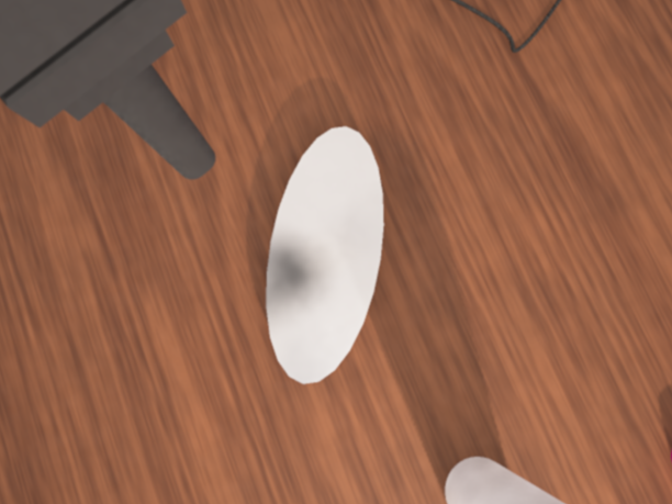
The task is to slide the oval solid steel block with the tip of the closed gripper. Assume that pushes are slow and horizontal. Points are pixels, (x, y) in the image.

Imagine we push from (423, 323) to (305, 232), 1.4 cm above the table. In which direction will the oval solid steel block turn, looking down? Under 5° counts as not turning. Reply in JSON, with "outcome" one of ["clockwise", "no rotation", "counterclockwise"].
{"outcome": "no rotation"}
